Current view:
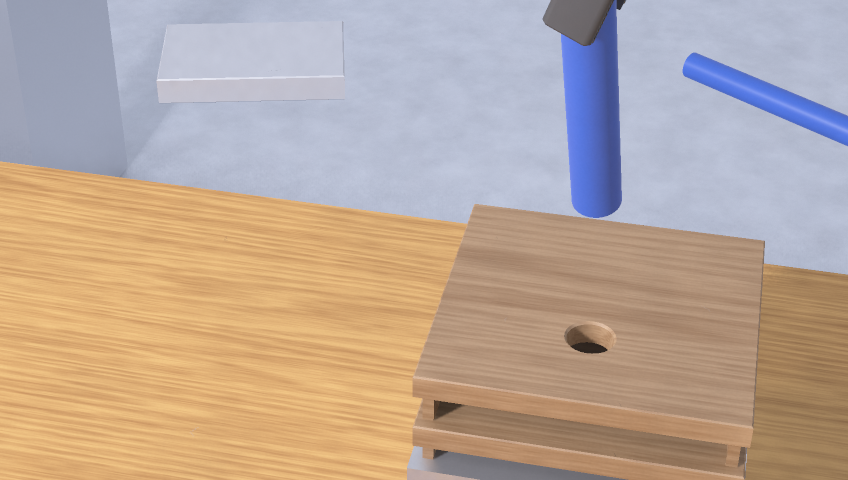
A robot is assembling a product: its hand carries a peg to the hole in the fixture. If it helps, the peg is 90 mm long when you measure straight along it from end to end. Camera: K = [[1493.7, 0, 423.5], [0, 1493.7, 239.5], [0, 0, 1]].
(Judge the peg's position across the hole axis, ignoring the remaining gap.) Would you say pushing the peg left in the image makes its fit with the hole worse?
Yes
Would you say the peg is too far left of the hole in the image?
Yes
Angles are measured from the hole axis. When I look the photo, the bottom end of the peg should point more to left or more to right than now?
left
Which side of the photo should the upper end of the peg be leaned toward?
The right.
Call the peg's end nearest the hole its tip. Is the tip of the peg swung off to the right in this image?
Yes.
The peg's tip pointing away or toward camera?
away
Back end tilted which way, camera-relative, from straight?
Toward the camera.
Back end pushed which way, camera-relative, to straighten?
Away from the camera.
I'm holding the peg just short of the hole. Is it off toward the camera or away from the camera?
It's off toward the camera.
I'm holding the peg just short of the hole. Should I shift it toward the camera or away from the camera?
I should shift it away from the camera.
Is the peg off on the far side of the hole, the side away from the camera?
No
